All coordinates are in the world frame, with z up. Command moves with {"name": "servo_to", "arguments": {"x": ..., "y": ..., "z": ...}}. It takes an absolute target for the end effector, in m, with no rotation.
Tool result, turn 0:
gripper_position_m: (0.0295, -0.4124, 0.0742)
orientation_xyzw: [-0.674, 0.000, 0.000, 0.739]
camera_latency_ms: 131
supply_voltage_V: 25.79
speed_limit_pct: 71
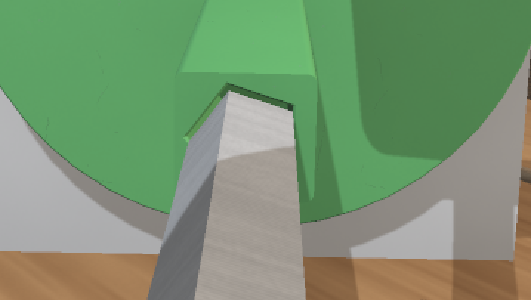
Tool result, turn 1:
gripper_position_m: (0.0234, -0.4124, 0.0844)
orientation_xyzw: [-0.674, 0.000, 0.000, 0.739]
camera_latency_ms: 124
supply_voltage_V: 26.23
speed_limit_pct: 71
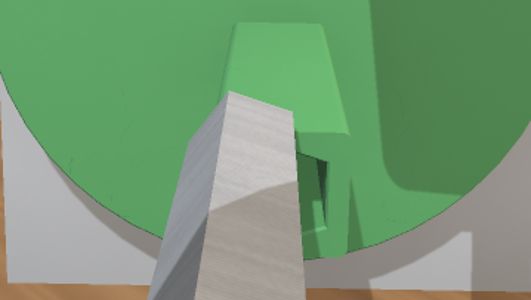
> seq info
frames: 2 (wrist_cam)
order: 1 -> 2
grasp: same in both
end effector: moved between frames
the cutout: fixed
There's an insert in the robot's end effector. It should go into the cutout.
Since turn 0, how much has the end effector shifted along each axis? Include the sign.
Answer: (-0.0061, 0.0000, 0.0102)
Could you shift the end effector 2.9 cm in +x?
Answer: {"name": "servo_to", "arguments": {"x": 0.0524, "y": -0.4124, "z": 0.0844}}
